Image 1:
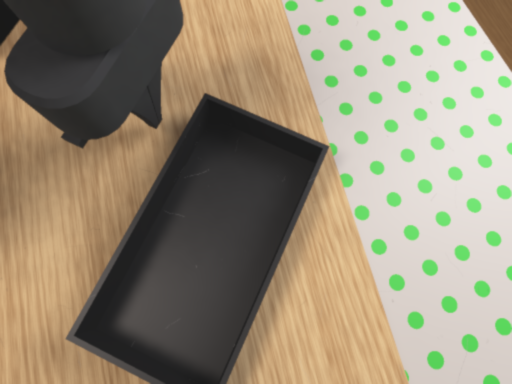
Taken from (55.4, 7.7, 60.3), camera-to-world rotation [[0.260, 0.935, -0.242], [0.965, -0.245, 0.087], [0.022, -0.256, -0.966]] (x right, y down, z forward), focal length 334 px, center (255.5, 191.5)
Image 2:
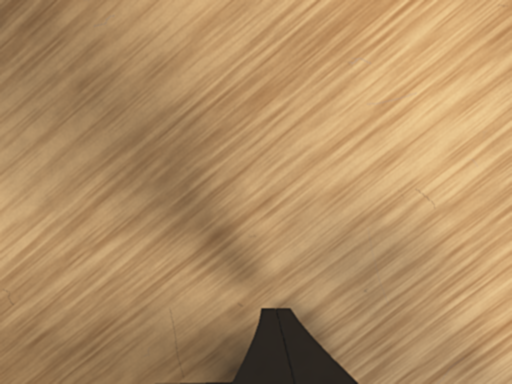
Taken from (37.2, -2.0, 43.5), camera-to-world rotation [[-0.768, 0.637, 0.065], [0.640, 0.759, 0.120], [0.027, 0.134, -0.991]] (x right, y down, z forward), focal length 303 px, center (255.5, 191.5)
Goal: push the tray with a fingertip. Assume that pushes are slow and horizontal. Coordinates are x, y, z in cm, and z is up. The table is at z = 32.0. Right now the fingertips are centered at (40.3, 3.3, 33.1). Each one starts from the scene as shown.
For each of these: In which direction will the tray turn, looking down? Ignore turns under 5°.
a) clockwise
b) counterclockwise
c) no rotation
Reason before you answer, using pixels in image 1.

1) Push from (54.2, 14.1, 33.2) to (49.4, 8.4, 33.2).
Center of mass: (211, 238)
Path: (320, 244) to (237, 206)
Looking along the push, its line passes 3.3 cm right of the center of mass.
Pushing on the right turns it counterclockwise.
Answer: b

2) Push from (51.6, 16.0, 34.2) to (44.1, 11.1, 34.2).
Center of mass: (211, 238)
Path: (335, 205) to (252, 135)
Looking along the push, its line passes 8.6 cm right of the center of mass.
Pushing on the right turns it counterclockwise.
Answer: b

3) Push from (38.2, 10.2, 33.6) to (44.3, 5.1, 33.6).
Center of mass: (211, 238)
Path: (226, 82) to (184, 157)
Looking along the push, its line passes 5.1 cm right of the center of mass.
Pushing on the right turns it counterclockwise.
Answer: b

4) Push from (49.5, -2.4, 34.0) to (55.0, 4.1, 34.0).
Center of mass: (211, 238)
Path: (102, 239) to (200, 287)
Looking along the push, its line passes 3.7 cm right of the center of mass.
Pushing on the right turns it counterclockwise.
Answer: b

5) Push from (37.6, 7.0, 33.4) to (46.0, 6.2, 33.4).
Center of mass: (211, 238)
Path: (190, 86) to (202, 173)
The line of the push goes through the center of mass.
The fingertip meets that side 55° from head-on, so it slides along it, and the force ends up left of the center of mass.
That turns it clockwise.
Answer: a

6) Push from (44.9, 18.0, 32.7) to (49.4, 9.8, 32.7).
Center of mass: (211, 238)
Path: (328, 132) to (254, 202)
Looking along the push, its line passes 0.1 cm left of the center of mass.
That leaves almost no lever to turn it.
Answer: c
